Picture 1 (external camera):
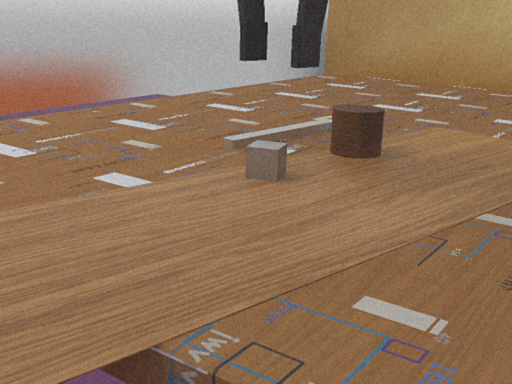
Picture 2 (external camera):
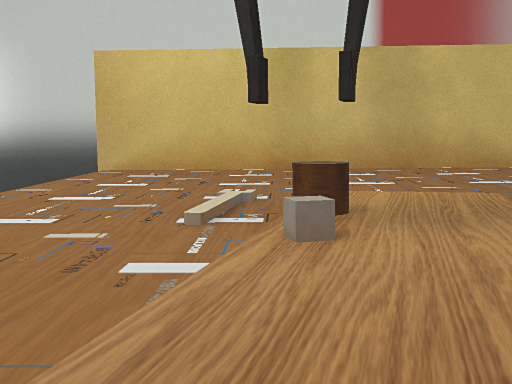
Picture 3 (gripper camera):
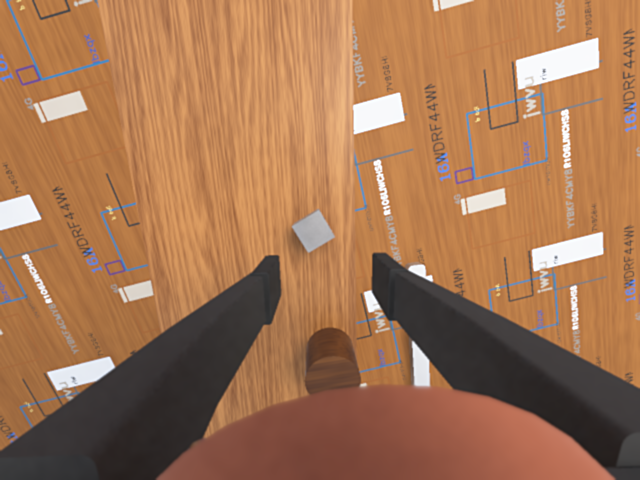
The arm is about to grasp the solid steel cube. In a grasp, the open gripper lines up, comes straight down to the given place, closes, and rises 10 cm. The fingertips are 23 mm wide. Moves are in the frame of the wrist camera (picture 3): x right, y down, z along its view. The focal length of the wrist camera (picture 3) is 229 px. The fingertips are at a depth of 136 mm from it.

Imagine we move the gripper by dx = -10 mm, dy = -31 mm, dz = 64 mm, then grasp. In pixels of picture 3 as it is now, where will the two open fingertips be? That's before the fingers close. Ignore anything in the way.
(281, 228) and (343, 227)

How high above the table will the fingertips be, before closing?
24 mm

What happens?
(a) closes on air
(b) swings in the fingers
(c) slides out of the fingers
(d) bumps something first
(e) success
e
